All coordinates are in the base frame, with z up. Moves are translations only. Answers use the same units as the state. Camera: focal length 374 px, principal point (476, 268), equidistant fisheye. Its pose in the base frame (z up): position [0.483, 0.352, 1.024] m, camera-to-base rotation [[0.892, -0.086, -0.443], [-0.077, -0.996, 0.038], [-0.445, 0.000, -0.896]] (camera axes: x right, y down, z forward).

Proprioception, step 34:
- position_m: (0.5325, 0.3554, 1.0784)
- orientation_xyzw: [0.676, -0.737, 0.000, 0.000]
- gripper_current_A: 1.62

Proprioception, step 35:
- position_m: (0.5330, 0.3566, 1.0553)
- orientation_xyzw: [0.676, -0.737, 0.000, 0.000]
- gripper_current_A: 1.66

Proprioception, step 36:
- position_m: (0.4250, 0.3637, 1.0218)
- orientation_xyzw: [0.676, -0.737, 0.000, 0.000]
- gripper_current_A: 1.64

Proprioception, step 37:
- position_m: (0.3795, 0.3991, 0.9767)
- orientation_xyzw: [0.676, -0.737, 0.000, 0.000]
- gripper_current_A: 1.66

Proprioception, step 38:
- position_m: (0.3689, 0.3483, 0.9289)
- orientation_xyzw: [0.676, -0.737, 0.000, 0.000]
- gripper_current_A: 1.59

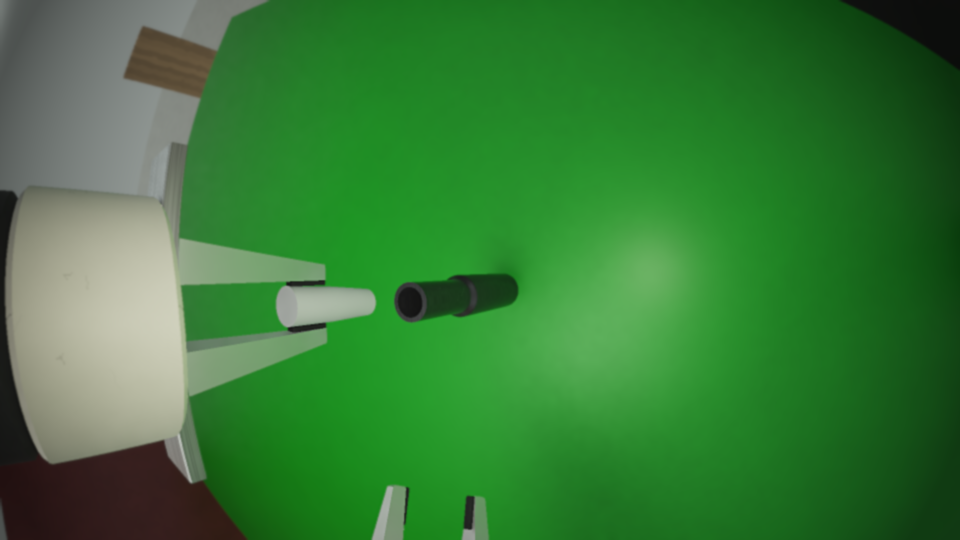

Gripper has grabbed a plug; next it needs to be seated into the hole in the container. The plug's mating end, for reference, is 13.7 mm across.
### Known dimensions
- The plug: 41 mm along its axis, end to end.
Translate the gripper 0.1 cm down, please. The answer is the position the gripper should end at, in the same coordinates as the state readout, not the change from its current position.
(0.3689, 0.3483, 0.9279)

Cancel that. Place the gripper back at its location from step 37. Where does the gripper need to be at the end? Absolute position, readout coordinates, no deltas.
(0.3795, 0.3991, 0.9767)

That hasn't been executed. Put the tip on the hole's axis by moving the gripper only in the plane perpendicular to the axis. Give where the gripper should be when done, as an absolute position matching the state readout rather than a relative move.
(0.3777, 0.3463, 0.9289)
